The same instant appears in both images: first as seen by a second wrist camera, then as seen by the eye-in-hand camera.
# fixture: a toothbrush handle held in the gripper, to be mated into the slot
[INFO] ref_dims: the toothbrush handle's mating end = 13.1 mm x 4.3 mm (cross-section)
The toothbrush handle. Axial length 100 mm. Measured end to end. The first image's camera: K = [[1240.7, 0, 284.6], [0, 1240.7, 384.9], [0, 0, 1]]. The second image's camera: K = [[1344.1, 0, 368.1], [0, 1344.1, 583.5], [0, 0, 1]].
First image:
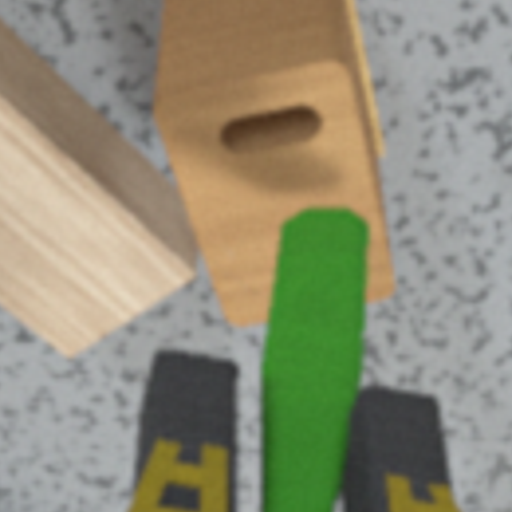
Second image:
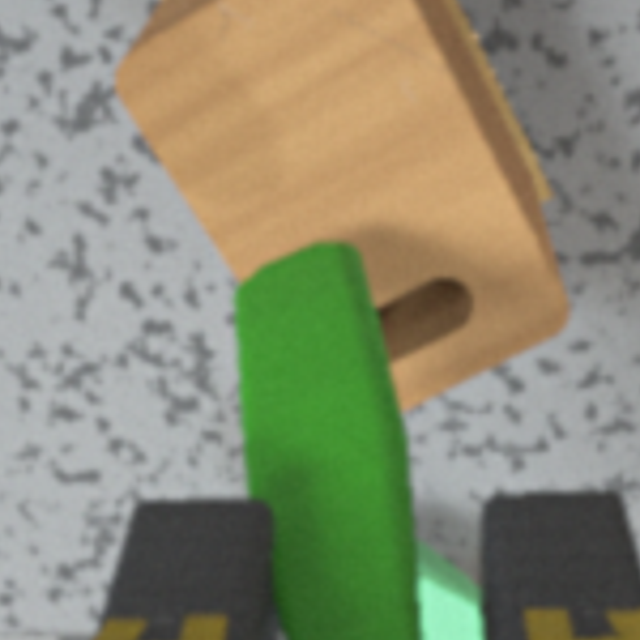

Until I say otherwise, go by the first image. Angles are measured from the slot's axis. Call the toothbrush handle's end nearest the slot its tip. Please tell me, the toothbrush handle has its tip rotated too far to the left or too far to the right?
Too far to the right.
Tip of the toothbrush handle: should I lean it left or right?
Left.
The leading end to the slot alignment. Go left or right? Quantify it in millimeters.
Left, 7.5 mm
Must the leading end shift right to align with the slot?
No
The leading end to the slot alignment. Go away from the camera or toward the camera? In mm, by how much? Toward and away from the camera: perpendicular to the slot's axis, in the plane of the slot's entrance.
Toward, 11.8 mm
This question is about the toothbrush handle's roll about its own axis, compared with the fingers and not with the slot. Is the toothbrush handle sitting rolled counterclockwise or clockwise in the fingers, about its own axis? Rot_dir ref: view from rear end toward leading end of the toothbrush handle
Counterclockwise
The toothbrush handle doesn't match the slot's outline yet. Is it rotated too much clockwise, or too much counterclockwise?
It's rotated too much clockwise.
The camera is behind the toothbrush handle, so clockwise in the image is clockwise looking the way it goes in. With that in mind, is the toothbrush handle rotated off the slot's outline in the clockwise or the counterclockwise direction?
It's rotated off in the clockwise direction.
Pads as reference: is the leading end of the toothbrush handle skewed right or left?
Right
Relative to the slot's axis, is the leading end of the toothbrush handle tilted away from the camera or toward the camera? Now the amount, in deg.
Away, 4.7°
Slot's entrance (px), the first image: [270, 130]
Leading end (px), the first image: [326, 214]
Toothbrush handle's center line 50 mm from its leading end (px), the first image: [304, 442]
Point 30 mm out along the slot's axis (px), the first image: [274, 260]
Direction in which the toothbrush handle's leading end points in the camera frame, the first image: [0.08, -0.64, 0.76]
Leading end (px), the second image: [295, 263]
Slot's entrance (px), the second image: [405, 325]
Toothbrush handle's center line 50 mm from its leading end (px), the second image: [342, 562]
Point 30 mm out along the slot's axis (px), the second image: [410, 466]
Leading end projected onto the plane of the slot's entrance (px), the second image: [298, 245]
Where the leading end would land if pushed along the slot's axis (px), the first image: [324, 193]
